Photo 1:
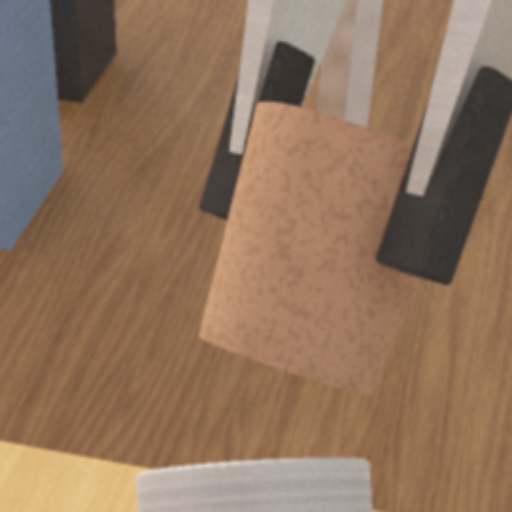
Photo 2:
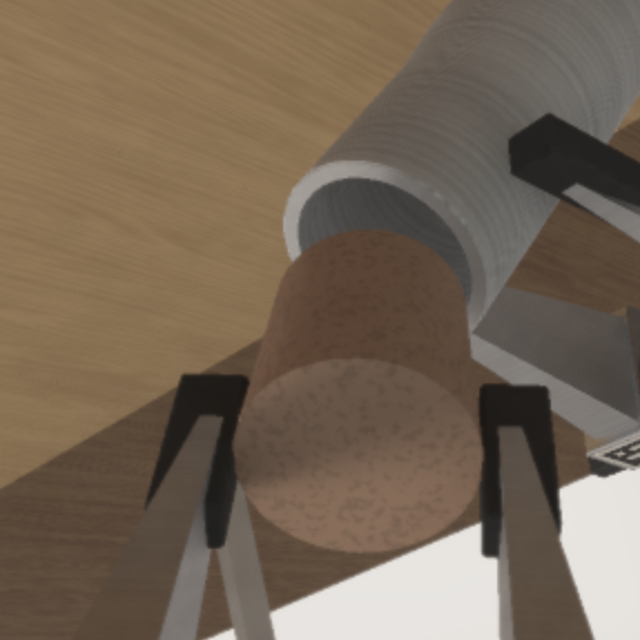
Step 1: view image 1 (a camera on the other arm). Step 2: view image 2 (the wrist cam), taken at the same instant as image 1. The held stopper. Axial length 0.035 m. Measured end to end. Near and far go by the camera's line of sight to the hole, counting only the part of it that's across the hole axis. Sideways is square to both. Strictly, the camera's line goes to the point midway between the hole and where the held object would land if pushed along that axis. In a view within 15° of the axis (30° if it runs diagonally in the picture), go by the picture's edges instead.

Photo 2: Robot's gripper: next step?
Tilt the held stopper's tail end 17° left and 19° away from the camera, pivoting on its leading end. Move the held stopper 0.003 m left and 0.006 m away from the camera. Then push it straight in.

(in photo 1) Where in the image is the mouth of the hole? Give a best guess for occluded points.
(252, 468)

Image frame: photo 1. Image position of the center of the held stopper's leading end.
(286, 364)

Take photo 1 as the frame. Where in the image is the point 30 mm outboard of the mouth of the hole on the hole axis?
(240, 281)

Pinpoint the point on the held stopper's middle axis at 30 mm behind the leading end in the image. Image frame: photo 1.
(347, 177)

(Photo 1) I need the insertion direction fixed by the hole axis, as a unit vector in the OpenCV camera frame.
[0.06, 1.00, 0.03]

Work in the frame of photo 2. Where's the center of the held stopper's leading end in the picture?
(370, 313)

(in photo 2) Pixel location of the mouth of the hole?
(382, 261)

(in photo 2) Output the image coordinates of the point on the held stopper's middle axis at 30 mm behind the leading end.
(360, 435)

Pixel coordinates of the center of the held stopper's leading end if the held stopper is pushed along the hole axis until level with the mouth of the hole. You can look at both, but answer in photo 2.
(415, 254)

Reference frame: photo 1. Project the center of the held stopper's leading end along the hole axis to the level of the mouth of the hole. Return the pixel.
(292, 464)
